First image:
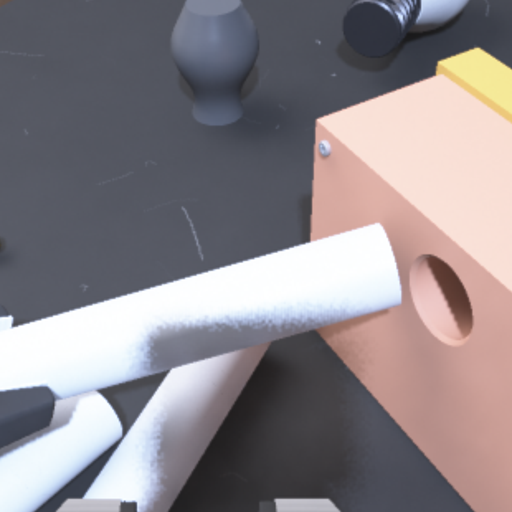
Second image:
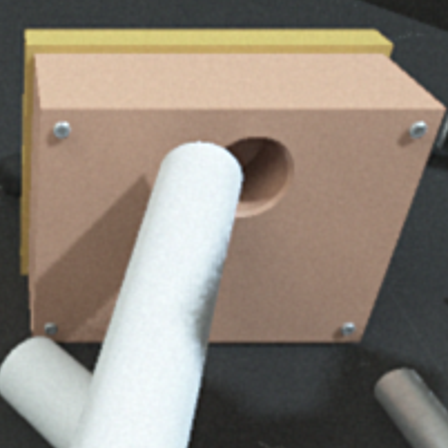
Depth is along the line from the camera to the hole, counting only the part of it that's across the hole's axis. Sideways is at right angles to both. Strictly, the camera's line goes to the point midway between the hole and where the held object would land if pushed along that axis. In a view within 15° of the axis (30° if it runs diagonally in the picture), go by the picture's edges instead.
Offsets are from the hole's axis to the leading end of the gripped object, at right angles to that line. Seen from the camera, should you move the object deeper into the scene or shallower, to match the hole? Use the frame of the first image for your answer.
Shallower

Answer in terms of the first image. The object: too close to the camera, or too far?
Too far

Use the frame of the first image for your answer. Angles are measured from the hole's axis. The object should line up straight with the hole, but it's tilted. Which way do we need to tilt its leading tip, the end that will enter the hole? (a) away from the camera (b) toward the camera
a

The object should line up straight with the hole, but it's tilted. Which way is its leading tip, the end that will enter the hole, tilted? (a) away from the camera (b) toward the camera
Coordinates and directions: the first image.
b

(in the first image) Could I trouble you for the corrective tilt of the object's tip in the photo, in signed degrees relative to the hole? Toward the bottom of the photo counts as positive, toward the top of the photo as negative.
-8.0°

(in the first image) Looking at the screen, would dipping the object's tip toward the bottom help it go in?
No

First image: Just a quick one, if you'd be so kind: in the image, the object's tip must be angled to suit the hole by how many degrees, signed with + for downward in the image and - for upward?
-8.0°

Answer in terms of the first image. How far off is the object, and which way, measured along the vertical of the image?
13 mm toward the top
